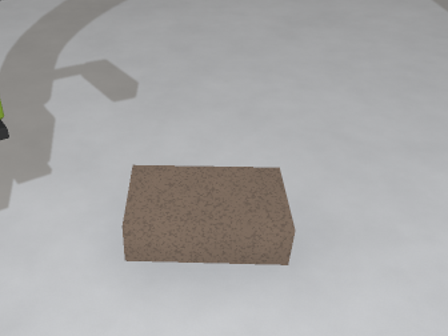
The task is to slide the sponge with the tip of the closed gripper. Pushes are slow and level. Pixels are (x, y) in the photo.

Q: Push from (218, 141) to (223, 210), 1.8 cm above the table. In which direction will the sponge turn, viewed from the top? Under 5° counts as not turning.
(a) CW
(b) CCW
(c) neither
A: a
